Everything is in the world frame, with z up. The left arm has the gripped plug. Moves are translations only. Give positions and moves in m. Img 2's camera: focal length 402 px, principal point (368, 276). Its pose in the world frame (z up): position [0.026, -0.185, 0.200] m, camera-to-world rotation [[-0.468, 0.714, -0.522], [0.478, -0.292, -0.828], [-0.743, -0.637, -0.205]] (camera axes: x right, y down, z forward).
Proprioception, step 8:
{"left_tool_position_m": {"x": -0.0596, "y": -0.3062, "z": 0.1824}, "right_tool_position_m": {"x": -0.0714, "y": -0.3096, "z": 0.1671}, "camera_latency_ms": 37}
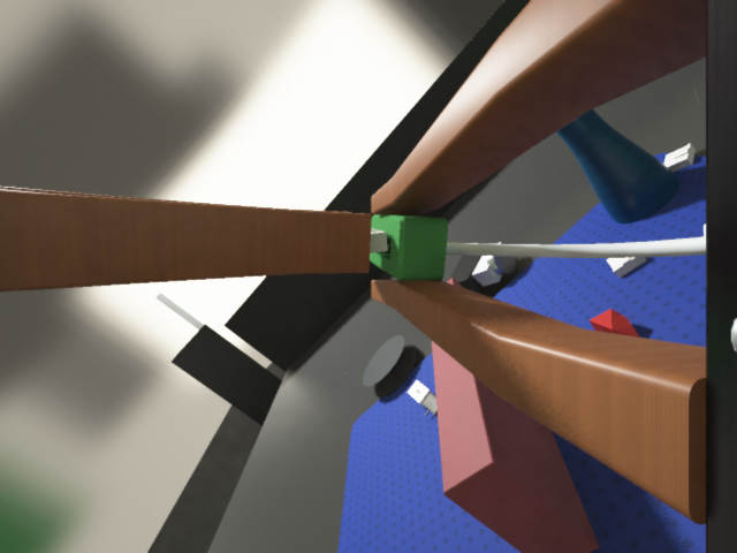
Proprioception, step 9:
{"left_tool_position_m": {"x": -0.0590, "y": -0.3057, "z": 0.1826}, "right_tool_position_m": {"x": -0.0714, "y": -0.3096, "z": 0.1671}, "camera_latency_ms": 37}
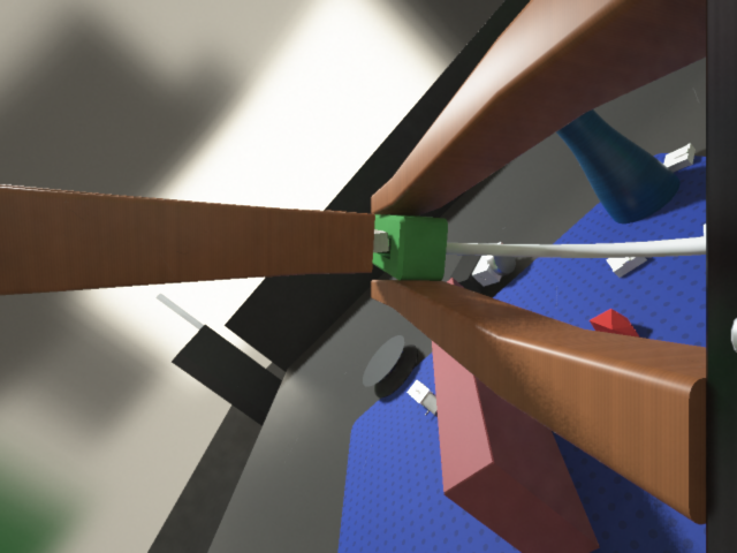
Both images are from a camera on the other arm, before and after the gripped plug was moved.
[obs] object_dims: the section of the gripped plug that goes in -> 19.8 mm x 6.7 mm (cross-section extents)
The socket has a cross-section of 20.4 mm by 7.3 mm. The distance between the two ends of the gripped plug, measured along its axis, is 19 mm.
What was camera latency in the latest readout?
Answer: 37 ms
